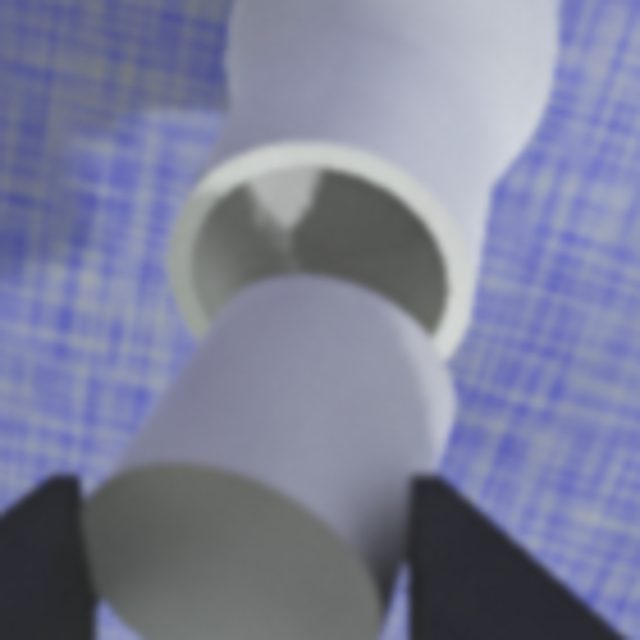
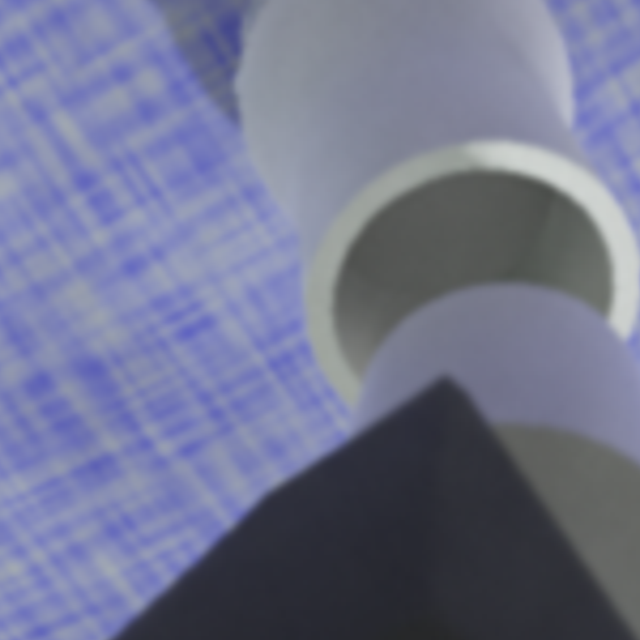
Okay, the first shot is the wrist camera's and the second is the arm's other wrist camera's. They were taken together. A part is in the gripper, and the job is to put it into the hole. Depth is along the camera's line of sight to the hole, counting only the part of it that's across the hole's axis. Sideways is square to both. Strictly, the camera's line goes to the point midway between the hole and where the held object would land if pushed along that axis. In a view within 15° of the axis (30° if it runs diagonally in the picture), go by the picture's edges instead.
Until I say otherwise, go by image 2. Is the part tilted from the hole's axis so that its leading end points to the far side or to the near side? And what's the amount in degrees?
far side, 7°

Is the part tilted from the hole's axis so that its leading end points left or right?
right

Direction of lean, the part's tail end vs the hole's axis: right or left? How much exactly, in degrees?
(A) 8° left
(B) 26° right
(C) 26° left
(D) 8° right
A

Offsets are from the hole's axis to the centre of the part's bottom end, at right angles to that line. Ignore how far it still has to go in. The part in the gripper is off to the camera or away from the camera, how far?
Away from the camera, 4.4 mm.

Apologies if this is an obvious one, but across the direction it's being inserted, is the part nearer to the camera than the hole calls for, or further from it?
further
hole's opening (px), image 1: (318, 280)
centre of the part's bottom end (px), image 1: (329, 381)
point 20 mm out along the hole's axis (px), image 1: (286, 385)
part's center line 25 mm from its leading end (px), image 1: (244, 548)
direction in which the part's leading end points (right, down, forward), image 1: [0.31, -0.72, 0.62]
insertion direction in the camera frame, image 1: [0.15, -0.69, 0.71]
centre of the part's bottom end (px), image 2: (502, 415)
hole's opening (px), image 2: (475, 301)
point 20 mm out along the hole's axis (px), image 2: (508, 402)
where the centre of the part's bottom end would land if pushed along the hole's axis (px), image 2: (478, 339)
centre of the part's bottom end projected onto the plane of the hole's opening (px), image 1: (350, 303)

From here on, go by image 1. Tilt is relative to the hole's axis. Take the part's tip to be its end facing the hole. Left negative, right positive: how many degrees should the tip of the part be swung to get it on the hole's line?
-8°

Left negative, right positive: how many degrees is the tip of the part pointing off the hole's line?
8°

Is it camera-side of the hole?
No.

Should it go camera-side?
Yes.
